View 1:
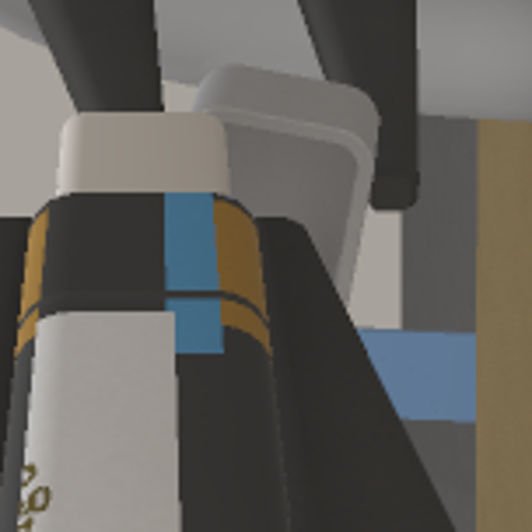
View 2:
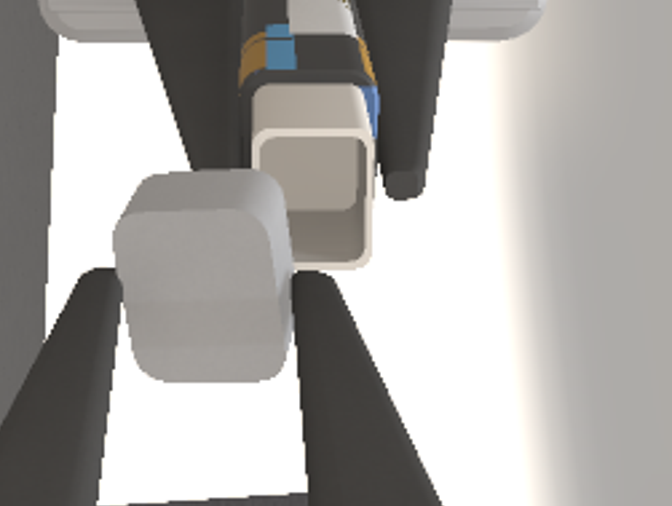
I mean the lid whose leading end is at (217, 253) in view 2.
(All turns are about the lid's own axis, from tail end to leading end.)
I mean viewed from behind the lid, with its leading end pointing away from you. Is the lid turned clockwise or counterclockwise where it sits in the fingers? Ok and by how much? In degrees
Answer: Counterclockwise, 9 degrees
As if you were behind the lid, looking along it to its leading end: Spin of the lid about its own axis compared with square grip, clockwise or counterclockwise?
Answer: Counterclockwise
